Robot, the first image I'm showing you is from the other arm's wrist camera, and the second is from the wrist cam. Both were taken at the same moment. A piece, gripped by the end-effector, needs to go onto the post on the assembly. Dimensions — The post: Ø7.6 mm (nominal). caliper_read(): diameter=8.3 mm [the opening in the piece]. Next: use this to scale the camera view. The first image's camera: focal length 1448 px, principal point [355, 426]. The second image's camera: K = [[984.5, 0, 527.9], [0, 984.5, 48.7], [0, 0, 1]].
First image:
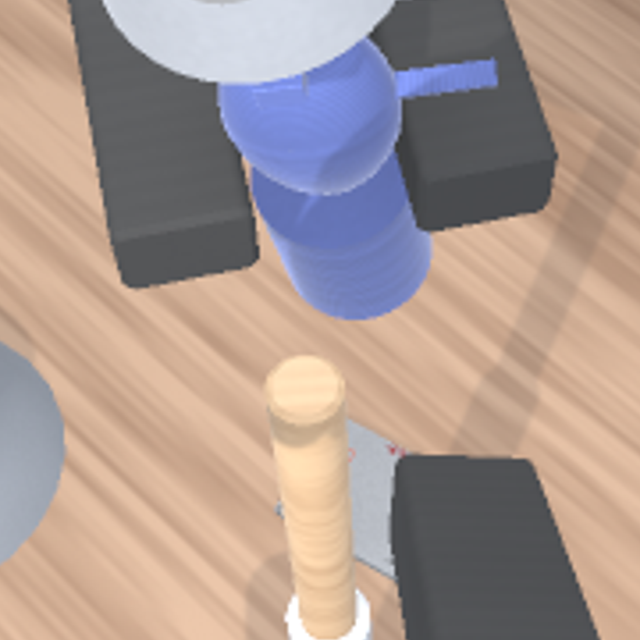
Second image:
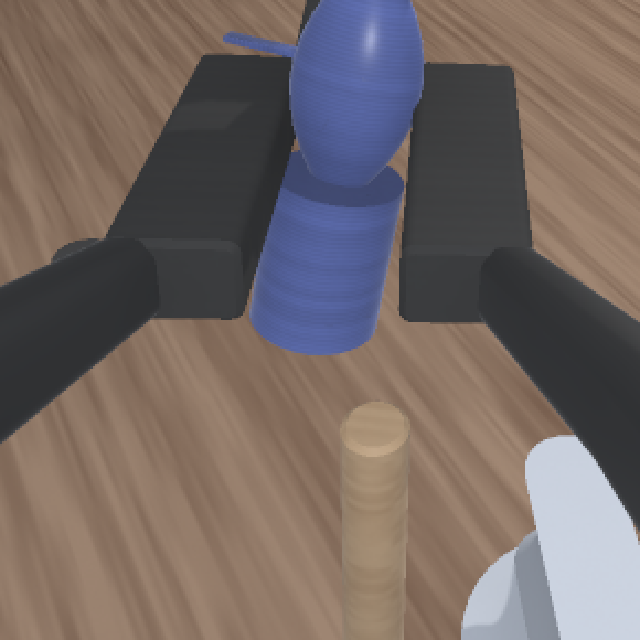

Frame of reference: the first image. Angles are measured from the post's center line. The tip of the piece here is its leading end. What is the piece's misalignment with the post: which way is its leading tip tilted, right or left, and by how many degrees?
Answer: Right, 7.0 degrees
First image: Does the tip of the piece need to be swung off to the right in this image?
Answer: No.
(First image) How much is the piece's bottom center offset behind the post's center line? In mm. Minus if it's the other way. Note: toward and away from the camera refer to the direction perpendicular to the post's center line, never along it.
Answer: 3.0
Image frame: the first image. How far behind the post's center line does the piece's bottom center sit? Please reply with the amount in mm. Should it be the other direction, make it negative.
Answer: 3.0
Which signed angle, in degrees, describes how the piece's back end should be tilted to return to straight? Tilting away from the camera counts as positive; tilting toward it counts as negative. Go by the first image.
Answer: +11.9°
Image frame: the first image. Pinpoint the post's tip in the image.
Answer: [304, 385]
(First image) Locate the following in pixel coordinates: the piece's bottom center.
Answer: [359, 252]
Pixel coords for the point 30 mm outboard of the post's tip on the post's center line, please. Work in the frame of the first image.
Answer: [283, 190]
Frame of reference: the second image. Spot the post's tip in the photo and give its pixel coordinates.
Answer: [375, 423]
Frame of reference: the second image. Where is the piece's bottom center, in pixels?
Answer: [313, 319]
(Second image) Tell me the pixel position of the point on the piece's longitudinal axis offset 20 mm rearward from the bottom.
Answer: [346, 136]
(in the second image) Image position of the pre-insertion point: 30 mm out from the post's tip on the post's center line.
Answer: [377, 202]
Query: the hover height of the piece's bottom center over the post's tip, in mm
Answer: 17.0 mm
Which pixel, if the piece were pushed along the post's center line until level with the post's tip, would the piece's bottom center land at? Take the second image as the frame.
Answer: [317, 438]
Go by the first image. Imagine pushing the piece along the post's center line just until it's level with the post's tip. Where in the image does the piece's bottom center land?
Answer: [362, 354]
